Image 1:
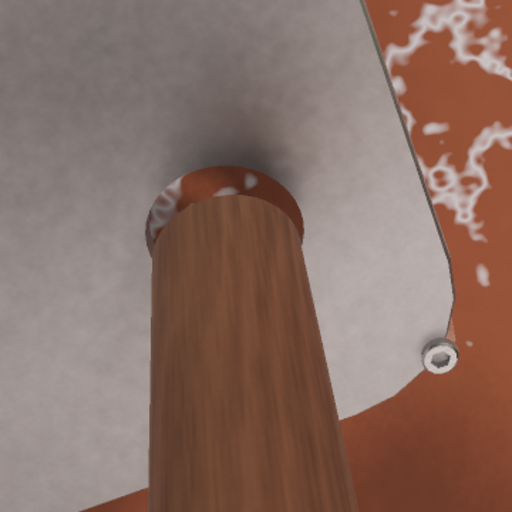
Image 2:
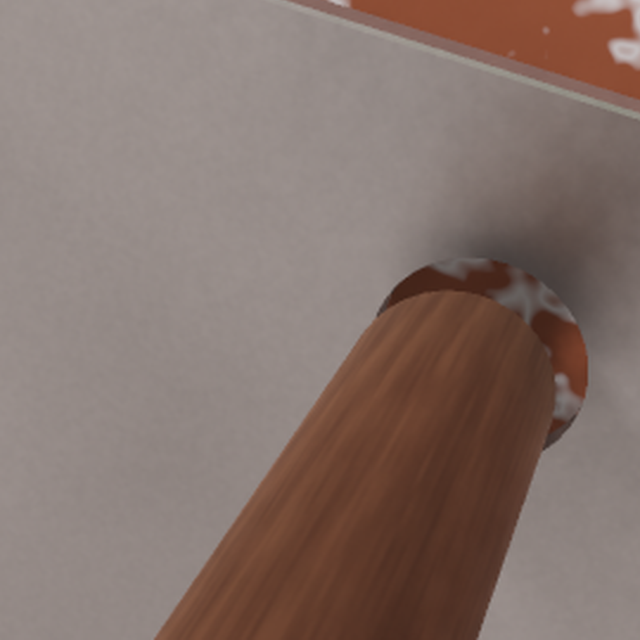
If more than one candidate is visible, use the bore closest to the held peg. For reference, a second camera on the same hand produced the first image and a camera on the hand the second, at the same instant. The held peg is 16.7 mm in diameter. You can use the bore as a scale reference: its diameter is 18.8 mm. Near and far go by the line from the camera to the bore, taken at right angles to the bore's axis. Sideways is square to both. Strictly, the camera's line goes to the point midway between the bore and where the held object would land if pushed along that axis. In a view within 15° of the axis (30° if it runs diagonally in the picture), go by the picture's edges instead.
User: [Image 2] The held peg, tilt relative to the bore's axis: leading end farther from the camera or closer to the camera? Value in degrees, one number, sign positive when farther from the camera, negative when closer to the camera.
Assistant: 8
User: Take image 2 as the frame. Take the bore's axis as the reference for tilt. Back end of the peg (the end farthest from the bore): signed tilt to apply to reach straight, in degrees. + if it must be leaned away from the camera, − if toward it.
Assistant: 8°
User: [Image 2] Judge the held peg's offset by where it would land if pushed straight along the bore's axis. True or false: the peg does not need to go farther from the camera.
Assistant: False
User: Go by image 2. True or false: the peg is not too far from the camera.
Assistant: True
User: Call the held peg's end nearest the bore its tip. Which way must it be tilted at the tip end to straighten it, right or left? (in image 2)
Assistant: right
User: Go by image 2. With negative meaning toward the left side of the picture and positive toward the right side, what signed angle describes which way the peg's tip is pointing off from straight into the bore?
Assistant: -3°
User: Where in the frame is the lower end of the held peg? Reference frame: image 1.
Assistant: (228, 255)
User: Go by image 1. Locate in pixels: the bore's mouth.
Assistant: (226, 232)
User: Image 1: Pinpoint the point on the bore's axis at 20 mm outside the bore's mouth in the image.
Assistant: (208, 315)
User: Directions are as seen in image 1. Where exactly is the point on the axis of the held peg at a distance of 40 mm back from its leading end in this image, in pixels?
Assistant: (251, 482)
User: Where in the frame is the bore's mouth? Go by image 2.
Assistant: (478, 362)
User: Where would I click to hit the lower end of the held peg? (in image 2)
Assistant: (450, 391)
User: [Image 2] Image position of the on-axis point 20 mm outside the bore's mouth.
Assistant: (395, 488)
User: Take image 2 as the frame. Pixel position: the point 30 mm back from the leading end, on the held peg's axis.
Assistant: (354, 583)
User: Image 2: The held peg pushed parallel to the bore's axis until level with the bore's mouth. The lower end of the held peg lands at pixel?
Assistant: (478, 350)
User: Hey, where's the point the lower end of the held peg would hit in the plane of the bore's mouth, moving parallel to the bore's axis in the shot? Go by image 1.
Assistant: (234, 228)
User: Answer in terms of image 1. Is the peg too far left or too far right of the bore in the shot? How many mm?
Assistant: Right, 0.8 mm
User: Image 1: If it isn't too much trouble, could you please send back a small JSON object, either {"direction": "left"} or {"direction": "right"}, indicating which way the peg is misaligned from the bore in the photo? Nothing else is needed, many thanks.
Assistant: {"direction": "right"}
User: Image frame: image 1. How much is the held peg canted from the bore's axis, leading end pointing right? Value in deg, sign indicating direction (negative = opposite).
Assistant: -8
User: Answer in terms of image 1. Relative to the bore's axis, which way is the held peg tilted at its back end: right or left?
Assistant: Right
